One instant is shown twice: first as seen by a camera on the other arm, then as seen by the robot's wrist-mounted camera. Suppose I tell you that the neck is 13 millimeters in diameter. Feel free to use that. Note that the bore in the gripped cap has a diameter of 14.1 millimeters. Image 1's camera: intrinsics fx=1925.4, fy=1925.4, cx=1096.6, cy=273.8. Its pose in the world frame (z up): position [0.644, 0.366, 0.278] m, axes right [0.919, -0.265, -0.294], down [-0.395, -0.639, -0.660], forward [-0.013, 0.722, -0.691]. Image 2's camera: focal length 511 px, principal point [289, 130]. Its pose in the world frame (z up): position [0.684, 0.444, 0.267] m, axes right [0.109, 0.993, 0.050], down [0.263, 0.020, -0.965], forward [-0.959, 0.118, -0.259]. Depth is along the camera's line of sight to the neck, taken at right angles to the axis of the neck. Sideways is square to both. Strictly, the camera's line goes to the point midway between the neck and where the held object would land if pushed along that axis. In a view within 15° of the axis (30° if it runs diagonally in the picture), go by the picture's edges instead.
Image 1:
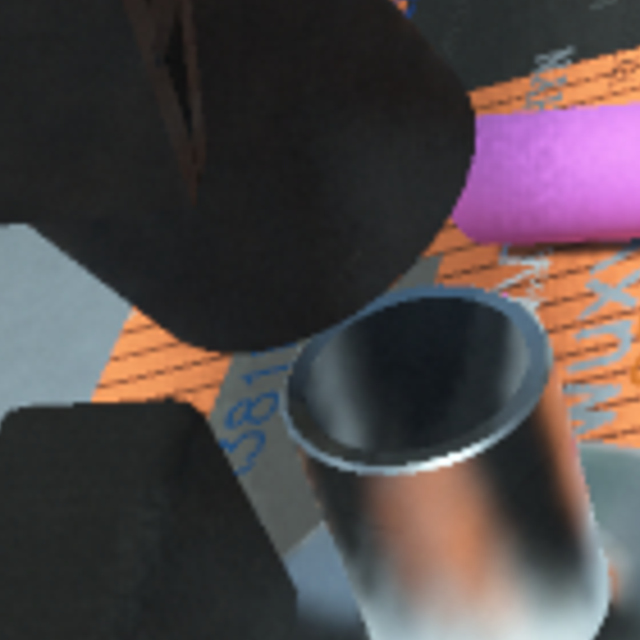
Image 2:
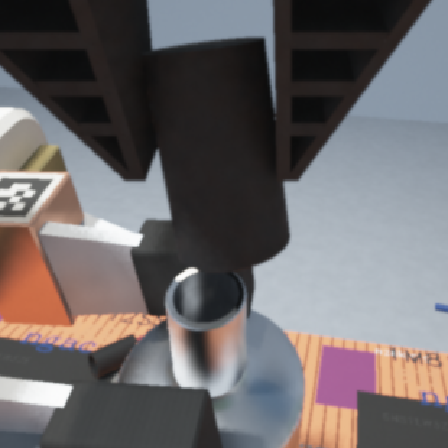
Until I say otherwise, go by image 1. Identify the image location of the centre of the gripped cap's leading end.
[310, 195]

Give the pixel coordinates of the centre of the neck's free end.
[417, 371]

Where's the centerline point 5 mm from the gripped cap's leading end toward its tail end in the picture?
[245, 133]

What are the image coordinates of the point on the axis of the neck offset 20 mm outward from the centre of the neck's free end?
[312, 44]

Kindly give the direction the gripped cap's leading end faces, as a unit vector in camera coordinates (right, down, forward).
[0.27, 0.53, 0.80]

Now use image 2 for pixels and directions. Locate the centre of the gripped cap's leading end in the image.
[235, 244]

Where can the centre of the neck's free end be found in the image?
[206, 294]

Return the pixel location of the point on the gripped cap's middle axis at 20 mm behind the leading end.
[216, 123]

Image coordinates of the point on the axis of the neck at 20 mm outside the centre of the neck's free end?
[200, 201]

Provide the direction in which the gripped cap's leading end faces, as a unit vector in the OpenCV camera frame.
[0.12, 0.96, 0.25]

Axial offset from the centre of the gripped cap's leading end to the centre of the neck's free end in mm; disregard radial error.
8.2 mm

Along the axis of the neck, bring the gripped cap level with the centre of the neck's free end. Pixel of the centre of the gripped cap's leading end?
[235, 278]

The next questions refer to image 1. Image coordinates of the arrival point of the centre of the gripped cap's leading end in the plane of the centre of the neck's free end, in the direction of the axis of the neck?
[352, 316]

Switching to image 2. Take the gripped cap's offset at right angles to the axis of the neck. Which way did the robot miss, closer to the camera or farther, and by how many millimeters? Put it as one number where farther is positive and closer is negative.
+2.9 mm

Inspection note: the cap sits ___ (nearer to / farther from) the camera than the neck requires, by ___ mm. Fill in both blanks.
Farther from, 2.9 mm

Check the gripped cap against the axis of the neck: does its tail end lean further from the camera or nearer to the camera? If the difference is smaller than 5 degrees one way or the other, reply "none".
further

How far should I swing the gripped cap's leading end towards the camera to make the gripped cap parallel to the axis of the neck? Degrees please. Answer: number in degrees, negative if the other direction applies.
-20

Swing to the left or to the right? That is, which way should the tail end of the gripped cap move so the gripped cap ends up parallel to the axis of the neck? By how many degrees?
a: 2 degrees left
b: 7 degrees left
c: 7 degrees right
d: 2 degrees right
c

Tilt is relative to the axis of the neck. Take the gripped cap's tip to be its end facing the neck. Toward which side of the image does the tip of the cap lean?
Right

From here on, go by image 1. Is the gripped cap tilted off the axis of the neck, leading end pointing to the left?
no

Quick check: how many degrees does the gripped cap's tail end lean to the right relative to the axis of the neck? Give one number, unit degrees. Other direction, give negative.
-21

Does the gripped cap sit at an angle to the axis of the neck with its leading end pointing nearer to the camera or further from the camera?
further

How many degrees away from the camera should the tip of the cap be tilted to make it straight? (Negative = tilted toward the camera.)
-4°
